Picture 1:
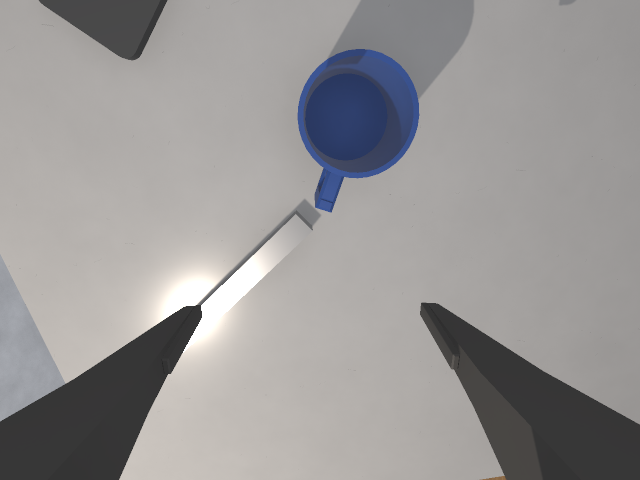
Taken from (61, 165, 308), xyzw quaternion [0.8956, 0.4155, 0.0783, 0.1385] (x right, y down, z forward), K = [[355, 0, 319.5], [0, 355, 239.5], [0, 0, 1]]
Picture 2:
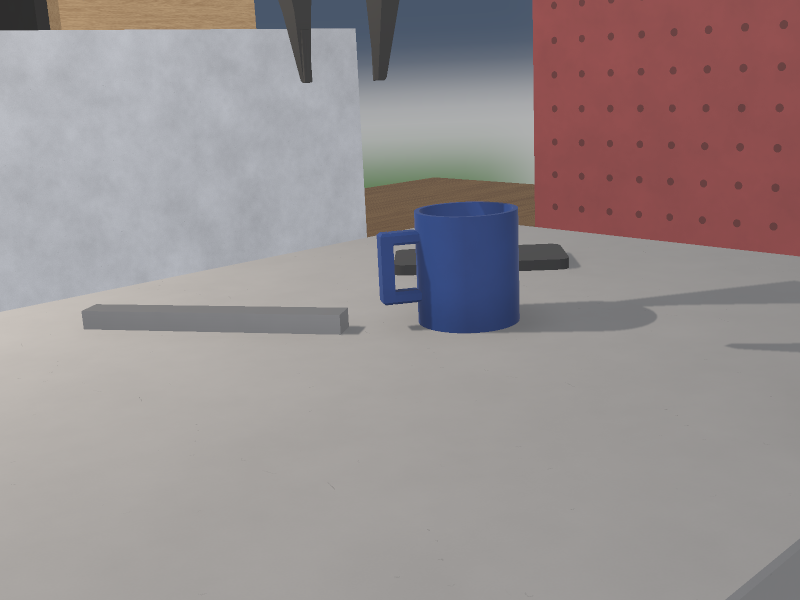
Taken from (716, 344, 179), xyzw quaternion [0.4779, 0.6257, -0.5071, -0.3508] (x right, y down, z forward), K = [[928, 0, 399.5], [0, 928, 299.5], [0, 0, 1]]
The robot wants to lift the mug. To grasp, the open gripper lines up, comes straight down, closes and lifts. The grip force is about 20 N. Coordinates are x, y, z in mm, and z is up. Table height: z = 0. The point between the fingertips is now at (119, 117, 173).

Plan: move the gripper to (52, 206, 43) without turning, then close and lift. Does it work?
No

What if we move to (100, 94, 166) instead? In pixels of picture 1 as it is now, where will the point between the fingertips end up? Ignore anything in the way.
(244, 301)

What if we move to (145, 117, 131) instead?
(341, 302)

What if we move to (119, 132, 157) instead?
(336, 272)

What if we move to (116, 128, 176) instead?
(328, 291)
